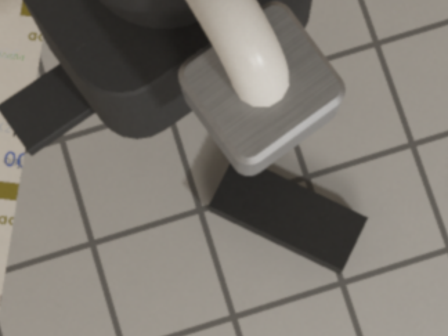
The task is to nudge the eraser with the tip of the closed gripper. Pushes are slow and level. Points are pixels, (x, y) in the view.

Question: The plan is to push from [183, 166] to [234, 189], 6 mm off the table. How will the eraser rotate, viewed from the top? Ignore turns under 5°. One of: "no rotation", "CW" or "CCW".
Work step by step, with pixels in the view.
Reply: In the view, it goes mostly right.
The center of mass is at [287, 214].
The push's line passes through the center of mass.
Pushing right, through the center of mass, slides it with almost no turn.
Answer: no rotation
